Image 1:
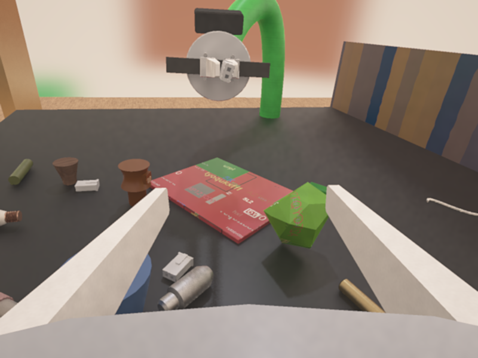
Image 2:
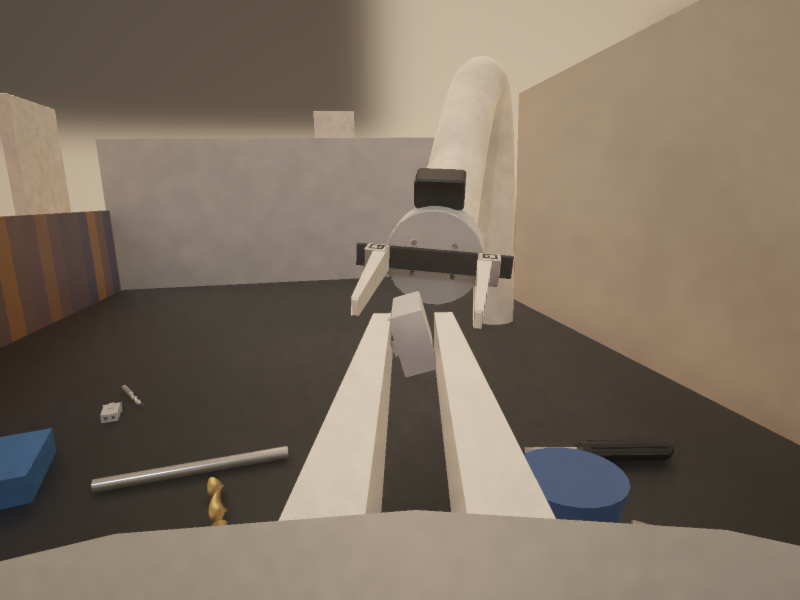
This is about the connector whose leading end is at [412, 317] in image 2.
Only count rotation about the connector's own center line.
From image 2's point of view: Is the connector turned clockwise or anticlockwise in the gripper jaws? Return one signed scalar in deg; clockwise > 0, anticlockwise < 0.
-14.9

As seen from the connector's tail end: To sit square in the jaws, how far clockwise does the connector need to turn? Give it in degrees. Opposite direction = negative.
14.9

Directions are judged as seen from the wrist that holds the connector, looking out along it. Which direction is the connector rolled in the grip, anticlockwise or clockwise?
anticlockwise
